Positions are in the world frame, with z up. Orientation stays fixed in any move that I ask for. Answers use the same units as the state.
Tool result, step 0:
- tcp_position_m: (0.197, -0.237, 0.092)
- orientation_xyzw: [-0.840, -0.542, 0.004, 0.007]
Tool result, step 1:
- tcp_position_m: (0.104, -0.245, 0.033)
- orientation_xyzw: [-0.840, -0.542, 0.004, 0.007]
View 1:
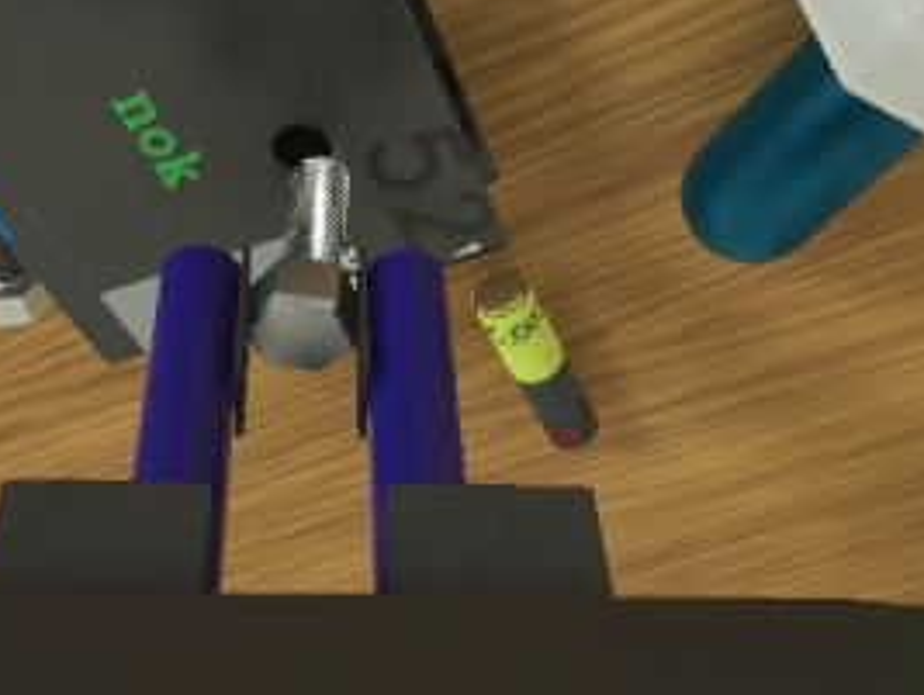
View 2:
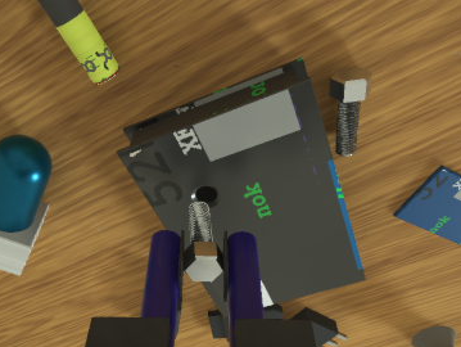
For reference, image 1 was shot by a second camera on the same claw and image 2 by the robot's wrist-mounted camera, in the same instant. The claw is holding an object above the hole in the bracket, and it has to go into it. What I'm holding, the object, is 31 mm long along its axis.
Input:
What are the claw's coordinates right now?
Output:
(0.104, -0.245, 0.033)
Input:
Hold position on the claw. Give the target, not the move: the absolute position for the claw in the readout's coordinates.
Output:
(0.104, -0.245, 0.033)
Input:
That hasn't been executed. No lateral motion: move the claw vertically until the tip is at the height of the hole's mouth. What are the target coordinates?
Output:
(0.104, -0.245, 0.027)
